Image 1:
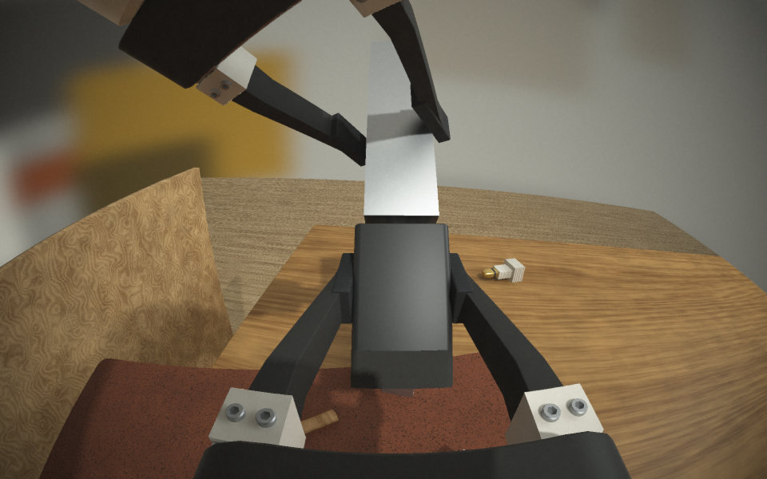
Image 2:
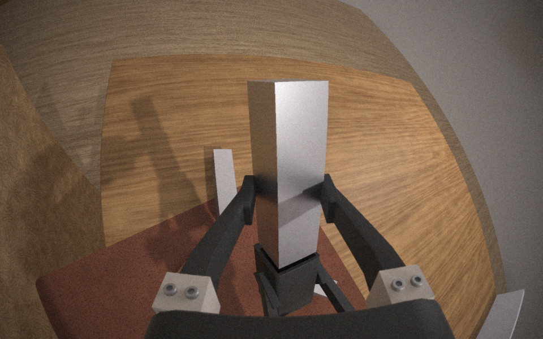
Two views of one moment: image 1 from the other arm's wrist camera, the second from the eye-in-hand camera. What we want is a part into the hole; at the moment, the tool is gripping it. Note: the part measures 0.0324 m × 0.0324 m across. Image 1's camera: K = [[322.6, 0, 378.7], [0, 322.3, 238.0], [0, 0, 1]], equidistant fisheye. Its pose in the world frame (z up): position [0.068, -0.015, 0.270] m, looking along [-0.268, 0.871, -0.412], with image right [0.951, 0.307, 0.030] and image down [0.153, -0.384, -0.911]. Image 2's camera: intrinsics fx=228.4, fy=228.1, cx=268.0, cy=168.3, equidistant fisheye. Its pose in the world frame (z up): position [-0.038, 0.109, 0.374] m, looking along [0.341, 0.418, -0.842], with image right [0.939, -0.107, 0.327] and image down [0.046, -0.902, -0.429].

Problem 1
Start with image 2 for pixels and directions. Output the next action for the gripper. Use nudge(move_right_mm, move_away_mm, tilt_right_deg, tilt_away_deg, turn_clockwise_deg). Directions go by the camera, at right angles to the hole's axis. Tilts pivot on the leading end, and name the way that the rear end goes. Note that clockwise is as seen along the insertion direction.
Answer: nudge(-0.3, 0.6, 0, 0, 0)
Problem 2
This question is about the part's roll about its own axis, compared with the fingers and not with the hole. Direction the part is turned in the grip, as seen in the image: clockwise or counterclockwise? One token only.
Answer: counterclockwise
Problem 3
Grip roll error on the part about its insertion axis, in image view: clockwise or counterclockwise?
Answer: counterclockwise
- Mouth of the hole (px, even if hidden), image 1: (400, 238)
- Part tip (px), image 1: (400, 228)
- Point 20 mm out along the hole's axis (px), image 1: (399, 199)
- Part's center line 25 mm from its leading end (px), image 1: (399, 182)
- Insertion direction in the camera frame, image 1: [-0.01, 0.95, -0.32]
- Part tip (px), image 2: (286, 247)
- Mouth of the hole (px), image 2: (286, 250)
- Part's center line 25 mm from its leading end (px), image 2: (287, 222)
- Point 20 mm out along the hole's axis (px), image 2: (286, 231)
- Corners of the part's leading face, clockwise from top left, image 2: (258, 242), (292, 228), (316, 251), (278, 269)
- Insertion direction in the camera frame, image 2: [0.03, 0.91, 0.42]
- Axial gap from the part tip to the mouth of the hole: 4.7 mm
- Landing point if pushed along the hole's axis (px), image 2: (286, 251)
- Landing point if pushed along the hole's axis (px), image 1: (400, 237)
